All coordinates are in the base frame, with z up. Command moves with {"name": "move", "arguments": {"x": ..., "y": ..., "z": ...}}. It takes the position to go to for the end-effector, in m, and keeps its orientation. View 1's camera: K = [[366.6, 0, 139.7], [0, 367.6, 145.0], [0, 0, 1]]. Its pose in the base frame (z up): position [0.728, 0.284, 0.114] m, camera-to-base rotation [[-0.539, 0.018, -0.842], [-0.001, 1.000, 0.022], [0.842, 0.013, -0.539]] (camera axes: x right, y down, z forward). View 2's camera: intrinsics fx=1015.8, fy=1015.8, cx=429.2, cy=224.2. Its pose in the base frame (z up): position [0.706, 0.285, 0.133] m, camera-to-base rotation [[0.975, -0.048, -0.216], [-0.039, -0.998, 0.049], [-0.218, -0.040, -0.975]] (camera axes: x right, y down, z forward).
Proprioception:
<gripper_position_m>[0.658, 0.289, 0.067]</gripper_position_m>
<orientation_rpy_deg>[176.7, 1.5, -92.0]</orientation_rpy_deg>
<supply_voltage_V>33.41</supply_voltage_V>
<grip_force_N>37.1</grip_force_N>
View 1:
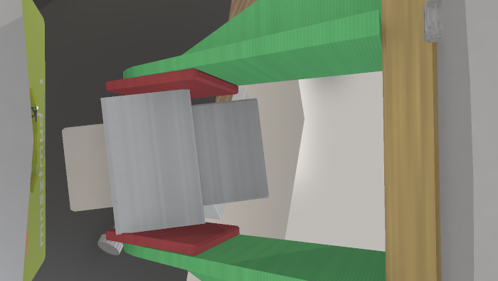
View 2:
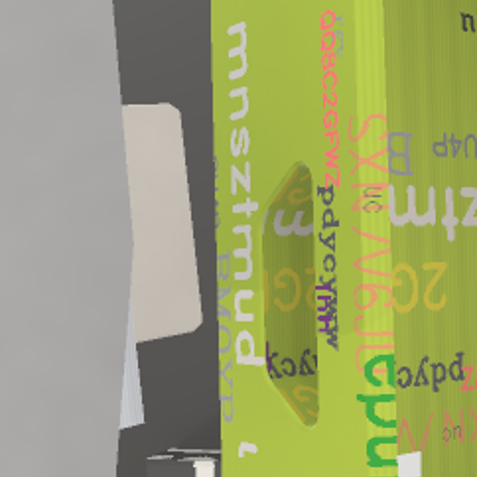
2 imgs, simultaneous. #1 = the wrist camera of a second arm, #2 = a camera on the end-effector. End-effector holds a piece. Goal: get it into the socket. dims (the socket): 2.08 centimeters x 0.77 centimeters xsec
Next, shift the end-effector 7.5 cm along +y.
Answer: {"name": "move", "arguments": {"x": 0.658, "y": 0.364, "z": 0.067}}
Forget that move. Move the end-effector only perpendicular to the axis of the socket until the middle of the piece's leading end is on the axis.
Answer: {"name": "move", "arguments": {"x": 0.664, "y": 0.282, "z": 0.071}}
